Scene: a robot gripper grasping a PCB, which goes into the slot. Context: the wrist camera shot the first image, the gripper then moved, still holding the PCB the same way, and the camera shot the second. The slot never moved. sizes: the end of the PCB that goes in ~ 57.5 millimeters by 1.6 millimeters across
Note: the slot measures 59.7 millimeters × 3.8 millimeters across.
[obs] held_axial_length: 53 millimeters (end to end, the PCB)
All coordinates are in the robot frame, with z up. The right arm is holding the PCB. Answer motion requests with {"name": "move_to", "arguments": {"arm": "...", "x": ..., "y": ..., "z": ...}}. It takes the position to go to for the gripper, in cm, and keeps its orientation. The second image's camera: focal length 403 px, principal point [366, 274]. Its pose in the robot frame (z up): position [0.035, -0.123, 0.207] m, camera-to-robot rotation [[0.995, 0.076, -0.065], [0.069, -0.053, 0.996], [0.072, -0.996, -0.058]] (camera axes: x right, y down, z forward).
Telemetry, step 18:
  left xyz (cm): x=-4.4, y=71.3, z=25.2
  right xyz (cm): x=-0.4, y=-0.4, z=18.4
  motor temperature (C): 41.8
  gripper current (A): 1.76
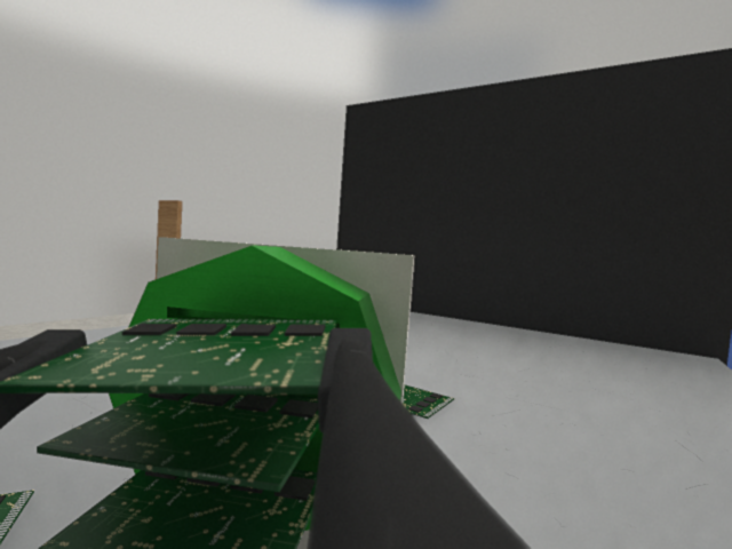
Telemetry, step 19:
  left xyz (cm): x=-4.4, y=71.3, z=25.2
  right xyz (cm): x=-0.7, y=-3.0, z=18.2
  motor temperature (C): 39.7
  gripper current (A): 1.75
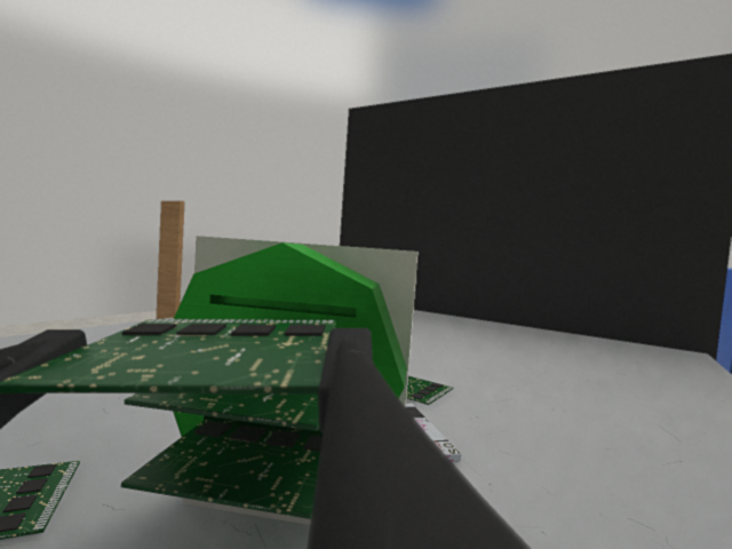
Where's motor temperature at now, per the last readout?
39.7 C
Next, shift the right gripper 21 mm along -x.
{"name": "move_to", "arguments": {"arm": "right", "x": -2.8, "y": -3.0, "z": 18.2}}
